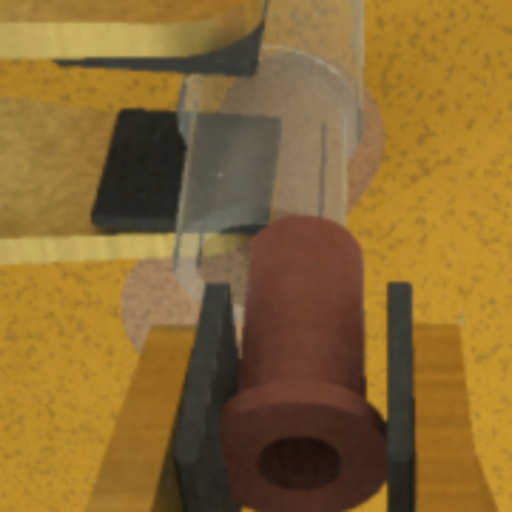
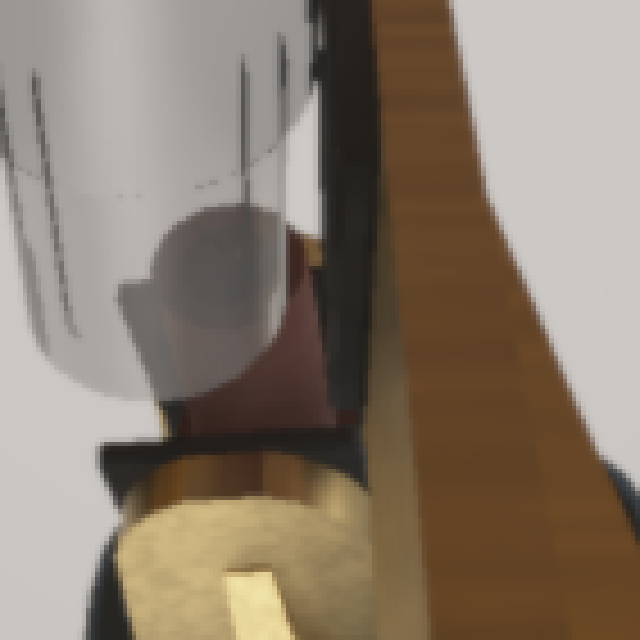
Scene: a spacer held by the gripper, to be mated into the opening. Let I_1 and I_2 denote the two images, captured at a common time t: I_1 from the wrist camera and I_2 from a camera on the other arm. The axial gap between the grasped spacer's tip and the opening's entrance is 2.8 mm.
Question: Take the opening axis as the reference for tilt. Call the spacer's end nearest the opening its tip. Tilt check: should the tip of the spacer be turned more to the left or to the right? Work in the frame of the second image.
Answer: right

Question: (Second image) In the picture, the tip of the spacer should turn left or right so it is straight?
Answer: right

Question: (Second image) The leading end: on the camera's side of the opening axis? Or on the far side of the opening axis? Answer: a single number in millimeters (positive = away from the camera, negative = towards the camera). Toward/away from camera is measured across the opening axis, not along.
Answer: 4

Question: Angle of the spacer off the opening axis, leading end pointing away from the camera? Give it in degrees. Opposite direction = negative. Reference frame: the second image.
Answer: -0.3
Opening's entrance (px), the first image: [259, 268]
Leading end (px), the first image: [306, 260]
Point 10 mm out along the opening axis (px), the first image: [252, 359]
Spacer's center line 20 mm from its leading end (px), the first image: [300, 446]
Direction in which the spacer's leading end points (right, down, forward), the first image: [-0.05, -0.73, 0.68]
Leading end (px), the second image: [228, 264]
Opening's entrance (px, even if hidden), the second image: [156, 293]
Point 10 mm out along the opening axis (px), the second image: [164, 392]
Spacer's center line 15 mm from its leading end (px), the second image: [259, 401]
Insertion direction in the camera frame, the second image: [0.02, -0.69, -0.73]
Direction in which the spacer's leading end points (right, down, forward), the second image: [-0.10, -0.67, -0.73]
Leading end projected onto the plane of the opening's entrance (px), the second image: [227, 235]
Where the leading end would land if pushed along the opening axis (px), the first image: [307, 236]
